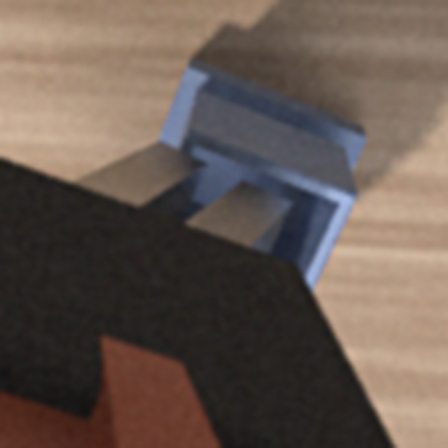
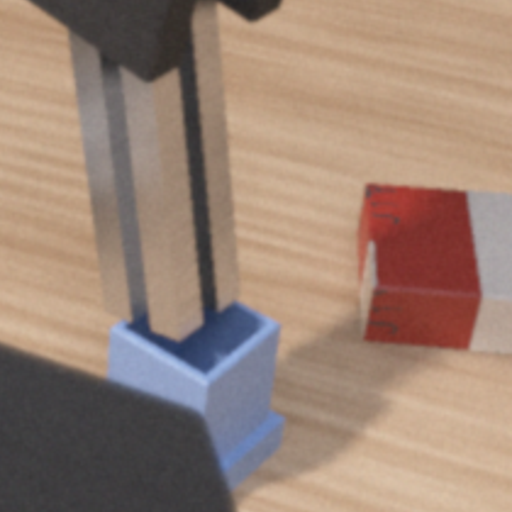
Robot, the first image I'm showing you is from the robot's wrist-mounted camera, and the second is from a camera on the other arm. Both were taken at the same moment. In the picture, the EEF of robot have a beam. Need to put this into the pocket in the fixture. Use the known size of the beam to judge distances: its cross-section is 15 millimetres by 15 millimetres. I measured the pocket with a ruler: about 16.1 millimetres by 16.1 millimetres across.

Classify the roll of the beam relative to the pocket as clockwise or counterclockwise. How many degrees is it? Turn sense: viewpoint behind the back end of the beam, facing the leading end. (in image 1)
1° clockwise
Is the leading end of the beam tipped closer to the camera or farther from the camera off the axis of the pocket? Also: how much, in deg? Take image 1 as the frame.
5° farther
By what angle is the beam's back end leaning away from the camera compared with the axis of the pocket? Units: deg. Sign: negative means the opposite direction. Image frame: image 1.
-5
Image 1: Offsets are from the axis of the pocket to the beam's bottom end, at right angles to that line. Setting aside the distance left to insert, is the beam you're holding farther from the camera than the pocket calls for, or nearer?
Nearer
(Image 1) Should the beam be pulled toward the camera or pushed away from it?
pushed
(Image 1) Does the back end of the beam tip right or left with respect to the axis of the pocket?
Left
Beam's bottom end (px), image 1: (196, 236)
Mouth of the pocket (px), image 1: (237, 242)
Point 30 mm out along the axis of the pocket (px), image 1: (232, 356)
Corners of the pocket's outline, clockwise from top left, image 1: (195, 145), (340, 202), (278, 335), (139, 281)
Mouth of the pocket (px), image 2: (195, 325)
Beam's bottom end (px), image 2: (172, 304)
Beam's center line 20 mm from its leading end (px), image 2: (160, 190)
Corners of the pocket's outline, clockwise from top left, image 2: (122, 327), (186, 278), (268, 323), (205, 375)
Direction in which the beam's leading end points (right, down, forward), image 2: [0.15, 0.86, 0.49]
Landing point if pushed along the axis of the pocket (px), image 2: (172, 313)
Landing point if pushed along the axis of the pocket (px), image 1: (197, 230)
